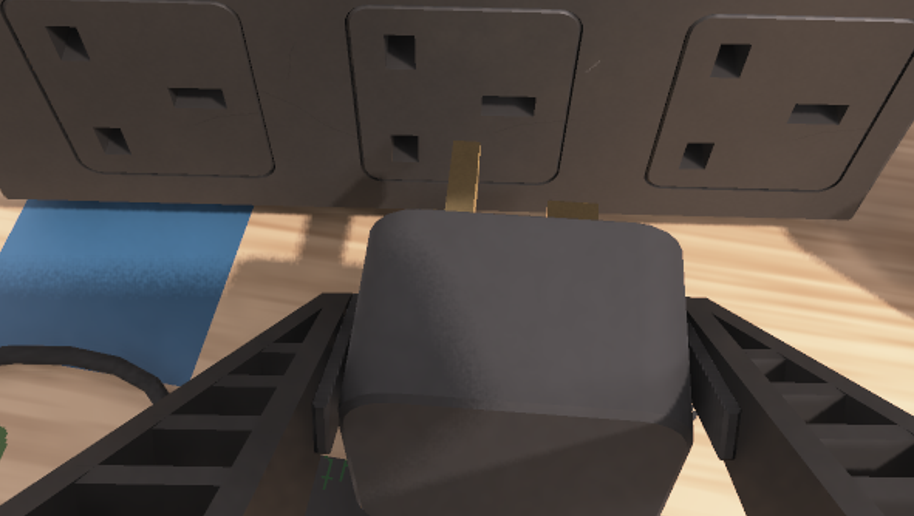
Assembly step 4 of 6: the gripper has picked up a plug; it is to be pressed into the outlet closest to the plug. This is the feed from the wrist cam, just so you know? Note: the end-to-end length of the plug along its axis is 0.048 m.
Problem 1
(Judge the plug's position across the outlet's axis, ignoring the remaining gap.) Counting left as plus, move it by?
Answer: 10.2 mm
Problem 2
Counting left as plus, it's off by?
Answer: -10.2 mm
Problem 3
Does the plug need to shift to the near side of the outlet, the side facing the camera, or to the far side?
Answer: near
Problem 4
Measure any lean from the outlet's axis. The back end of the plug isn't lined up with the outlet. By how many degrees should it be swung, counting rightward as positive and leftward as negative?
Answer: +4°
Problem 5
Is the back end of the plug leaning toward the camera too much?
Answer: Yes
